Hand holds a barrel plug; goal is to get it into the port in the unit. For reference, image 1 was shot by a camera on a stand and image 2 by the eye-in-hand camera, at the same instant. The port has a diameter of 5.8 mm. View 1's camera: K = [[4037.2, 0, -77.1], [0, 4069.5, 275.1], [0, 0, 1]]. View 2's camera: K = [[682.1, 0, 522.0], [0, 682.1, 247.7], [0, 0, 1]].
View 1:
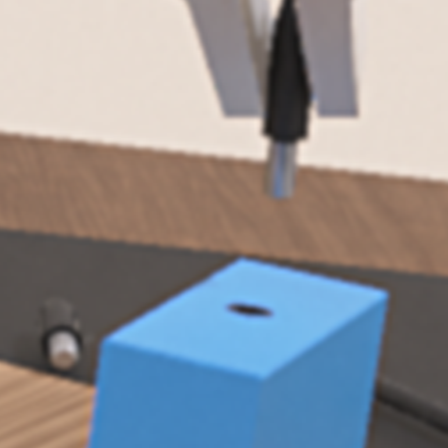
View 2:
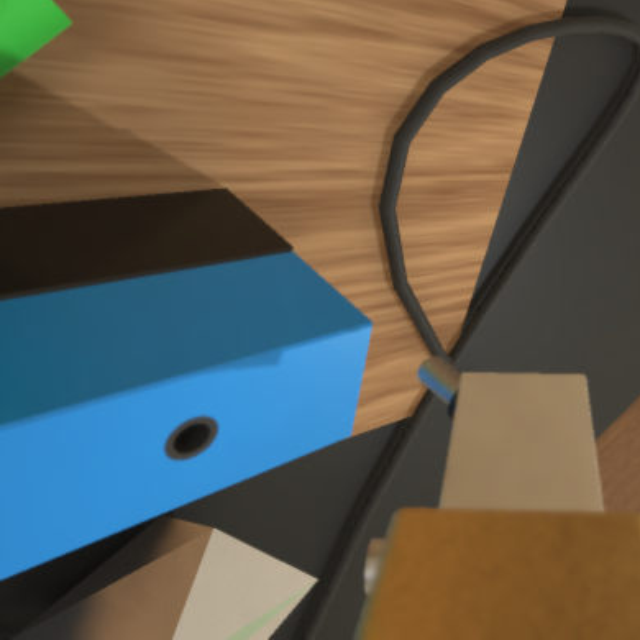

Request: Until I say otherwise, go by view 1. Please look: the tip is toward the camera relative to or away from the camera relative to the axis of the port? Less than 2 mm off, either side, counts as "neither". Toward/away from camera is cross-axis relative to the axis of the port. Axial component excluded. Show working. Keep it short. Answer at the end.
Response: View 1: tip at (277, 197), port at (249, 310)
View 2: tip at (426, 366), port at (192, 438)
Let g be the gap along the axis, d the offset away from view 1's camera, and s the offset to the right in view 1
s ≈ 1.8 mm
In view 1 it looks 20.2 mm out along the axis: 0.97 g + 0.25 d = 20.2
In view 2 it looks 37.2 mm across the axis (right is positive): 0.99 d - 0.15 s = 37.2
Solving: g = 11.1 mm, d = 37.8 mm
Answer: away
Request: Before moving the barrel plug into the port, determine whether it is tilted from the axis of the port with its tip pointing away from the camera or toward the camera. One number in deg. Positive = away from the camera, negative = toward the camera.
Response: 0
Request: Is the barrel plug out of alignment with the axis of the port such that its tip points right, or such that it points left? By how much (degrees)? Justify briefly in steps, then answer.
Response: Tip at (277, 197)
30 mm back along its center line: (296, 30)
If it were straight, that would be at (302, 30)
The difference has a component of 6.2 px left
At about 5.75 px/mm, that's 6.2 / 5.75 = 1.1 mm
Its rear end leans asin(1.1 / 30) = 2° that way, so its tip points right
Answer: right, 2 degrees
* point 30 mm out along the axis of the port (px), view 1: (275, 136)
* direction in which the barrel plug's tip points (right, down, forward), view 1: [-0.09, 0.96, 0.25]
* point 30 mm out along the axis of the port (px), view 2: (289, 575)
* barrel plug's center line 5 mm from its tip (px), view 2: (444, 381)
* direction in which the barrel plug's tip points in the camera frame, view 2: [-0.71, -0.43, 0.57]
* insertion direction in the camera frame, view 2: [-0.70, -0.46, 0.55]
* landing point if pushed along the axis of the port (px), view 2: (390, 334)
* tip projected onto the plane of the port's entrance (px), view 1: (268, 258)
